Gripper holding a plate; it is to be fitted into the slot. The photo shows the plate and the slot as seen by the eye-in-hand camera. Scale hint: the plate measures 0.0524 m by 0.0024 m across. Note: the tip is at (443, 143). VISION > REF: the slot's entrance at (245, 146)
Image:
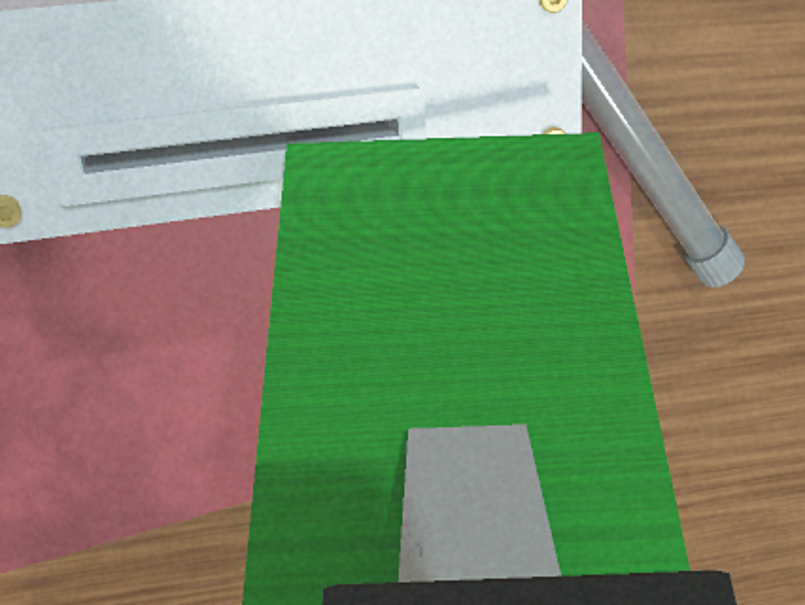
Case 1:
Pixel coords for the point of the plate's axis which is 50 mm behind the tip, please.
(455, 361)
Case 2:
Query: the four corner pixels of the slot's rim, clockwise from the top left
(80, 157), (398, 119), (399, 136), (83, 174)
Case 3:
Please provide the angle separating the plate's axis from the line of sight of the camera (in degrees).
36°
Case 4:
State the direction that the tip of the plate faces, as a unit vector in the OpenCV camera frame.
[-0.03, -0.77, 0.64]
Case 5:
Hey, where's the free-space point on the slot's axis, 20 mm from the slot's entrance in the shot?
(259, 177)
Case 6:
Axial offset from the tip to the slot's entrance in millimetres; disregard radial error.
Hard to tell from nearly end-on: roughly 0 to 15 mm. A look from the side would help.
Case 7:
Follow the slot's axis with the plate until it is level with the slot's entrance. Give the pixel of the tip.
(432, 134)
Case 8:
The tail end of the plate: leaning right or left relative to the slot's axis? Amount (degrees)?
left, 12°
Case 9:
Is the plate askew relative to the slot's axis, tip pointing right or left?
right
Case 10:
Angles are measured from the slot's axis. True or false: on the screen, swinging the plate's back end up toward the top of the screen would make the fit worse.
False
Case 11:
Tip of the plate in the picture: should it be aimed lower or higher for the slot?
lower
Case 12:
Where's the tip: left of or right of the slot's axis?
right
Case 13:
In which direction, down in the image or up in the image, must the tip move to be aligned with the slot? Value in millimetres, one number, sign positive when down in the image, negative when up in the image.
0
